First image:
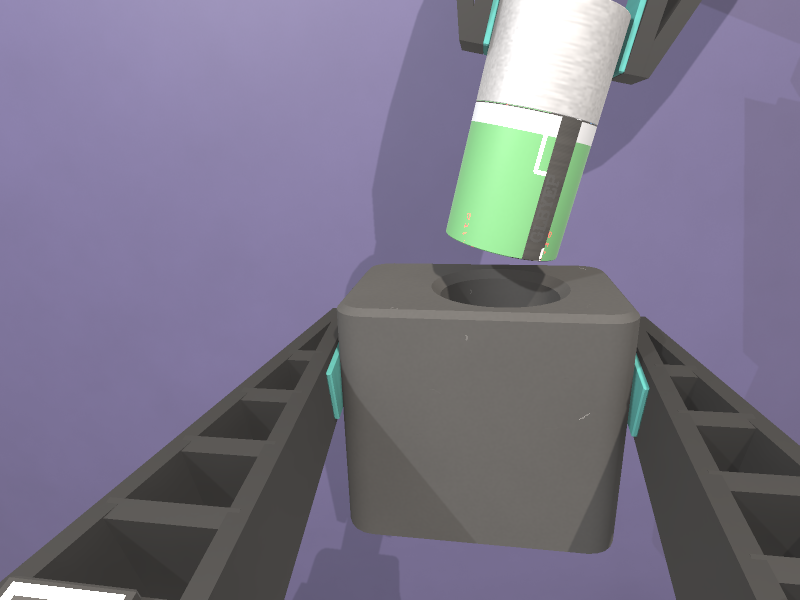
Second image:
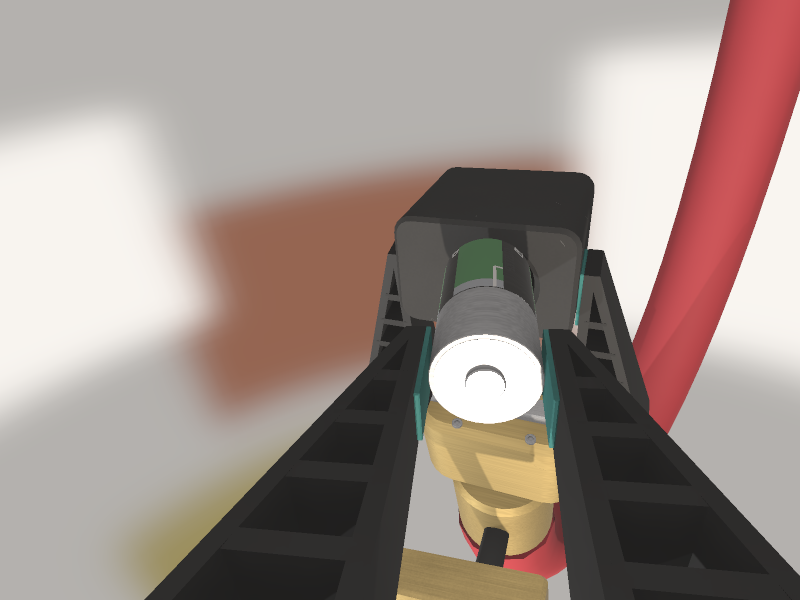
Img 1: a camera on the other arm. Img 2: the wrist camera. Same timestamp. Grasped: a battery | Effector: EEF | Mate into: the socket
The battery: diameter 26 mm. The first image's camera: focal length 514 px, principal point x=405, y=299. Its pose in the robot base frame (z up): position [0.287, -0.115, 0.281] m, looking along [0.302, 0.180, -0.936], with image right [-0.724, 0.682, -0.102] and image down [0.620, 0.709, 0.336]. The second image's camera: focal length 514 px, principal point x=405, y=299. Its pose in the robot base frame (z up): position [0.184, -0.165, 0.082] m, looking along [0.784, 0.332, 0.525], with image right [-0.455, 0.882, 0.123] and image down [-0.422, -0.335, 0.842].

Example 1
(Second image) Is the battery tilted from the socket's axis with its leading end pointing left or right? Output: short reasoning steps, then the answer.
Leading end at x=487, y=276
50 mm back along its center line: x=485, y=382
If it were straight, that would be at x=436, y=378
The difference has a component of 45.6 px right
At about 4.45 px/mm, that's 45.6 / 4.45 = 10.2 mm
Its rear end leans asin(10.2 / 50) = 12° that way, so its leading end points left
So: Left
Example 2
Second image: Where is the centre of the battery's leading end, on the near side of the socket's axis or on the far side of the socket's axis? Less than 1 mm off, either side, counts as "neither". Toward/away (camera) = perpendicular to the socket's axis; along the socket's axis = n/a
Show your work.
The second image: leading end at x=487, y=276, socket at x=492, y=284
The first image: leading end at x=500, y=244, socket at x=499, y=285
Let g be the gap along the axis, d the offset away from the second image's camera, and s the offset to the right in the second image
s ≈ -2.5 mm
In the second image it looks -1.4 mm out along the axis: 0.53 g + 0.85 d + 0.01 s = -1.4
In the first image it looks 9.6 mm out along the axis: 0.96 g - 0.26 d - 0.09 s = 9.6
Solving: g = 8.0 mm, d = -6.6 mm
So: Near side
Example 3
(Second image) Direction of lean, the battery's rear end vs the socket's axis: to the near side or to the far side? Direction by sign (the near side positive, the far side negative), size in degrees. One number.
5
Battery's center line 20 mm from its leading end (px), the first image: x=523, y=157
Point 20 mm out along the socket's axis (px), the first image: x=502, y=195
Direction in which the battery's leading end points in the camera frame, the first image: [-0.20, 0.93, 0.32]
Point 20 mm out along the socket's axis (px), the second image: x=477, y=316
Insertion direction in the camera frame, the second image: [0.36, -0.50, 0.79]
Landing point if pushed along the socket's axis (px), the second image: x=492, y=265
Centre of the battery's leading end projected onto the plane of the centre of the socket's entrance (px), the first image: x=499, y=277
